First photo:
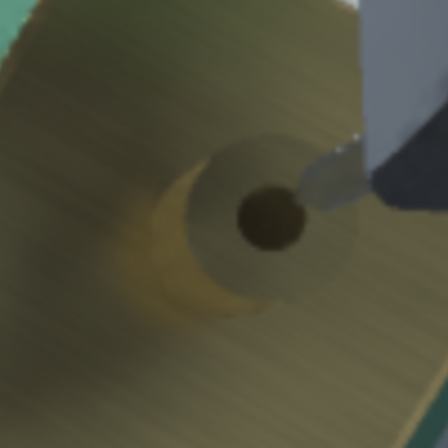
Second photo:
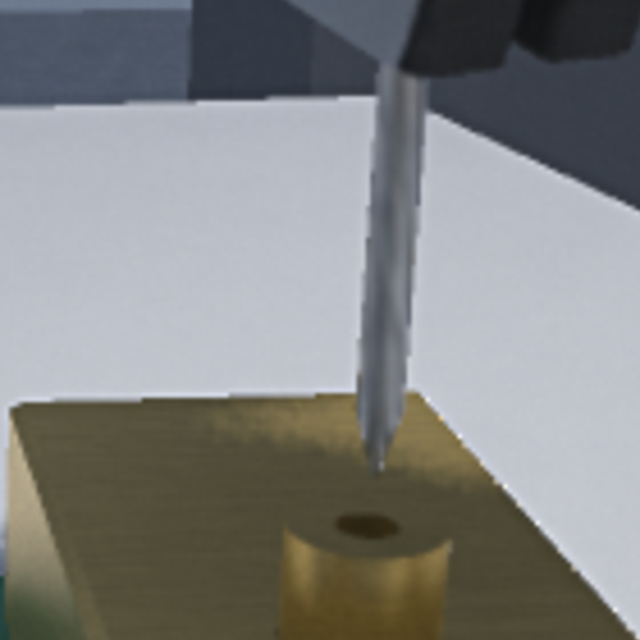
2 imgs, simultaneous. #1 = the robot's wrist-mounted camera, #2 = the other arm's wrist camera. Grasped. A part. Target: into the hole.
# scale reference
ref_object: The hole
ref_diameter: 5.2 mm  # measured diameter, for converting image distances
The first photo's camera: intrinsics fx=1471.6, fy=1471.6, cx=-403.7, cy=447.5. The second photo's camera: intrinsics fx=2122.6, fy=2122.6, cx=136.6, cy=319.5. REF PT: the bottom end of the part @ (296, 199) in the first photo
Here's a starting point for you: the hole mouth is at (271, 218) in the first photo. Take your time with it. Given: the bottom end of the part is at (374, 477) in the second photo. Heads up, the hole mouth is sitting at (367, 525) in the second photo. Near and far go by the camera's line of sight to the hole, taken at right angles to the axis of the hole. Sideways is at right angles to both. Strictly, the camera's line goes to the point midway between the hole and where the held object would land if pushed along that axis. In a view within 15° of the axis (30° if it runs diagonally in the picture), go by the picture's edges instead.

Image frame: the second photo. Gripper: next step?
Shift the part 0.6 mm farther from the camera. Then slide it straight in.
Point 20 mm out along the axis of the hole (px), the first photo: (386, 162)
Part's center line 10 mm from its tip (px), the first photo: (353, 171)
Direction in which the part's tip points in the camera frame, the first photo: [0.09, 0.02, 1.00]
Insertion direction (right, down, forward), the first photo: [0.09, 0.02, 1.00]
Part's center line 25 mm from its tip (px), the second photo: (397, 165)
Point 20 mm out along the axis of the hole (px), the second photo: (384, 283)
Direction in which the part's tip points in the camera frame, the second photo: [-0.03, 0.95, 0.30]
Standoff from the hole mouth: 4.4 mm
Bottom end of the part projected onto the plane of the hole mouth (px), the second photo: (370, 529)
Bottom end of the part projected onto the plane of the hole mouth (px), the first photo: (275, 210)
